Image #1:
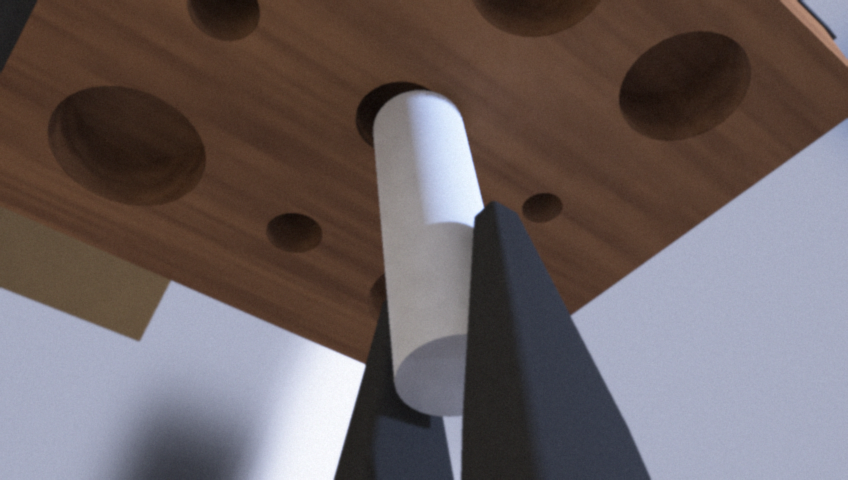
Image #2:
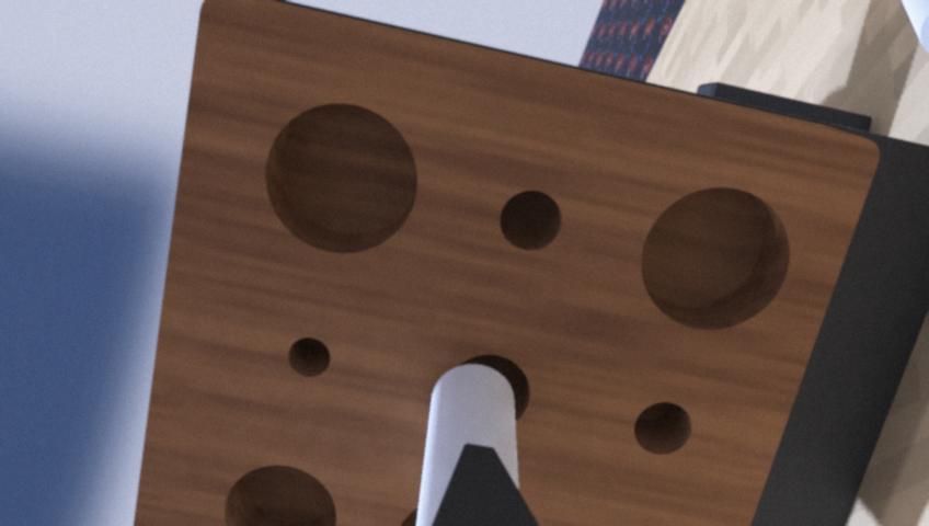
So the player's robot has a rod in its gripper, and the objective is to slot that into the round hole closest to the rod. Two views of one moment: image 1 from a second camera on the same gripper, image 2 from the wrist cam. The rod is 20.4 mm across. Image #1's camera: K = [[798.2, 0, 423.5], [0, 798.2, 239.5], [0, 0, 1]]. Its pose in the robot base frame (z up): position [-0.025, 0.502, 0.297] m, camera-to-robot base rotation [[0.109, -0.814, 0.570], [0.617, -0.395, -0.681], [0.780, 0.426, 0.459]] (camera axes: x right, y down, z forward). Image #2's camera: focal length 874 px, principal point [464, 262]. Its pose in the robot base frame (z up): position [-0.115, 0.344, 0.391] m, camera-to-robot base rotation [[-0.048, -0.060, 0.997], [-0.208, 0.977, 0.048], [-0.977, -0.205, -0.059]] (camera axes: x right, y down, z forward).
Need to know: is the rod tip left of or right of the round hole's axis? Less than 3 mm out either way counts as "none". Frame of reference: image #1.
right
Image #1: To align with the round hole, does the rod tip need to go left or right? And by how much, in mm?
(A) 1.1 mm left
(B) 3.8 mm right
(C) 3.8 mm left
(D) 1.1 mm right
C
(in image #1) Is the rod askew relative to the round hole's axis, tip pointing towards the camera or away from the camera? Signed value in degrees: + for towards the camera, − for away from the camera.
-4
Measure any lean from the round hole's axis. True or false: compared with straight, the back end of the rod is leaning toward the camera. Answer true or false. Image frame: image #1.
true
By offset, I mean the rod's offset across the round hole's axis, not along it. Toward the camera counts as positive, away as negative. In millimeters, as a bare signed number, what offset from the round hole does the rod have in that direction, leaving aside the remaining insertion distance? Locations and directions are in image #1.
-1.0
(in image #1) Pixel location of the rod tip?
[418, 129]
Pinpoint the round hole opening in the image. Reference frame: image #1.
[401, 120]
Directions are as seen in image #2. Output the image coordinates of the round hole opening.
[488, 393]
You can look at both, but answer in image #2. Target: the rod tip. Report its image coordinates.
[472, 400]
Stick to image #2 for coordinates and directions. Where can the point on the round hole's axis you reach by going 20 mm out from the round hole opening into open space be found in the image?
[490, 430]
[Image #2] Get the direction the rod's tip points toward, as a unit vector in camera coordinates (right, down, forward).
[0.03, -0.36, 0.93]
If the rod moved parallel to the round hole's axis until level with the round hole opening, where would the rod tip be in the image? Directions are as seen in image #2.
[472, 396]
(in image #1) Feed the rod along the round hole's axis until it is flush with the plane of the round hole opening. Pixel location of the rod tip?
[417, 123]
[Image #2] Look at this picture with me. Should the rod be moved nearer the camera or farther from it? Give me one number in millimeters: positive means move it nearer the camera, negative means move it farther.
+0.7 mm
